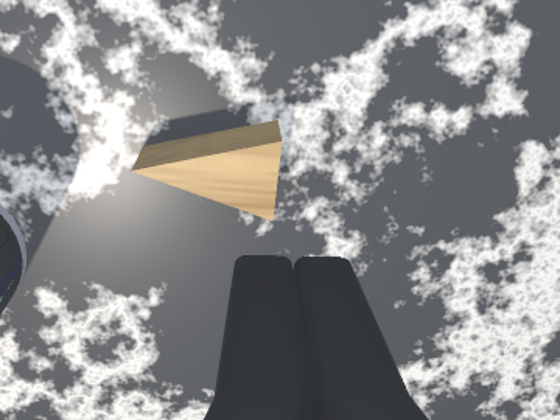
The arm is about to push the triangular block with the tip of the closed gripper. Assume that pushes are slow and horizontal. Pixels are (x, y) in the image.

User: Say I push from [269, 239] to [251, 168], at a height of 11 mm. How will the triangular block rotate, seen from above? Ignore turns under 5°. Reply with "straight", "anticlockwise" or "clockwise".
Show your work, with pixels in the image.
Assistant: In the image, it goes mostly up.
The center of mass is at [229, 165].
The push's line passes right of the center of mass.
Pushing up, right of the center of mass, turns it counterclockwise.
Answer: anticlockwise
